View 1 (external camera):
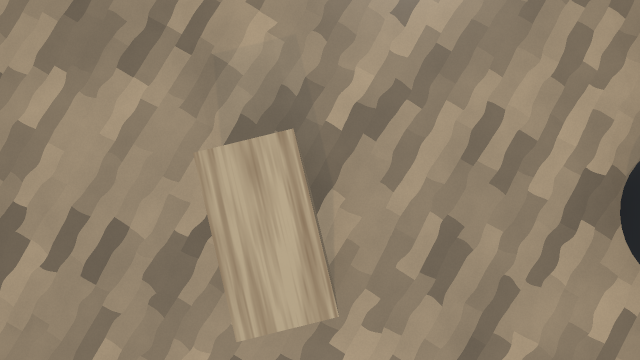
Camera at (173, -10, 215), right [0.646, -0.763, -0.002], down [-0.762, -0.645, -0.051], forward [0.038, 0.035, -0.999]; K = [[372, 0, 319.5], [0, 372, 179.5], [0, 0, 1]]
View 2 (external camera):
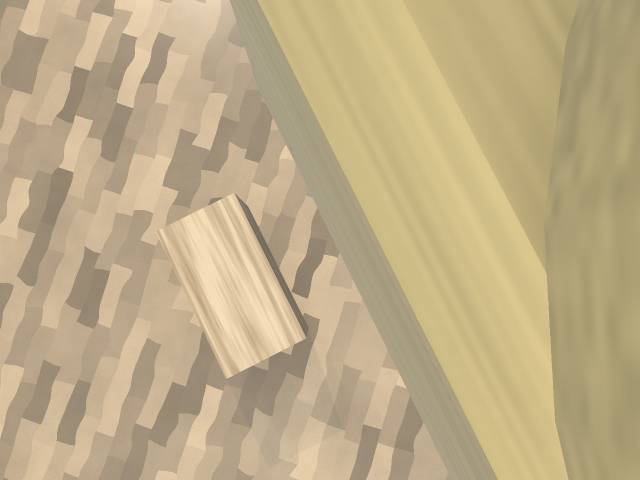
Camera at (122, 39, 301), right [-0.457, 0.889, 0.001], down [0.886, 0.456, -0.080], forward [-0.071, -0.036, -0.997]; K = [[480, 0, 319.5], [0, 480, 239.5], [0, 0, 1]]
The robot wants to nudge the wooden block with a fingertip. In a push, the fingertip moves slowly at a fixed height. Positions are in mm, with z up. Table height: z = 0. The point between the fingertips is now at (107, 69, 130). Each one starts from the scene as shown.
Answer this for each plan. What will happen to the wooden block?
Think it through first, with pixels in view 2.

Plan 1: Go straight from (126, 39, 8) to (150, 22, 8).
Center of mass: (238, 283)
Path: (317, 284) to (273, 306)
Looking along the push, its line passes 21 mm left of the center of mass.
Pushing on the left turns it clockwise.
Answer: It slides, and turns clockwise by about 15° (seen from above).

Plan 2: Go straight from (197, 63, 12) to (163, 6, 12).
Center of mass: (238, 283)
Path: (296, 411) to (239, 314)
Looking along the push, its line passes 11 mm left of the center of mass.
Pushing on the left turns it clockwise.
Answer: It slides, and turns clockwise by about 10° (seen from above).

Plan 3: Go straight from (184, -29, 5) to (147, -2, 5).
Center of mass: (238, 283)
Path: (174, 318) to (242, 284)
The line of the push goes through the center of mass.
That leaves almost no lever to turn it.
Answer: It slides along with almost no turn.
